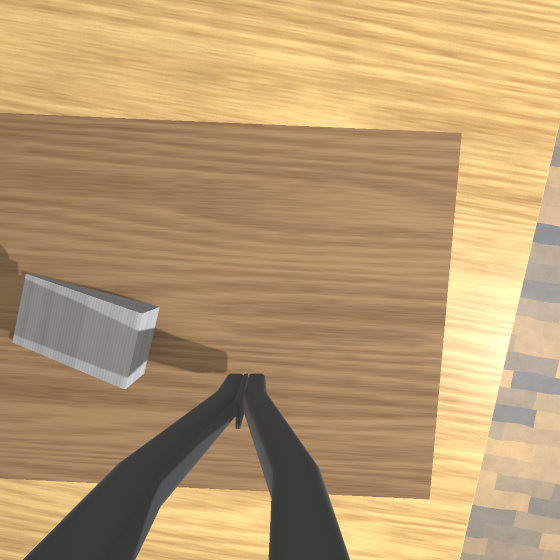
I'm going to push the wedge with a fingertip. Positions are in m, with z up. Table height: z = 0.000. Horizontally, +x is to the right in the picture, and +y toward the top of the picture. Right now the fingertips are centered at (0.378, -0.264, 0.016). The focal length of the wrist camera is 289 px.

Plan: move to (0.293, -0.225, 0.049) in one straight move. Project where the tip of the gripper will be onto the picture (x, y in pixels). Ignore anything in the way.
(27, 328)

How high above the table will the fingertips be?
0.049 m

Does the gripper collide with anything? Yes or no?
No
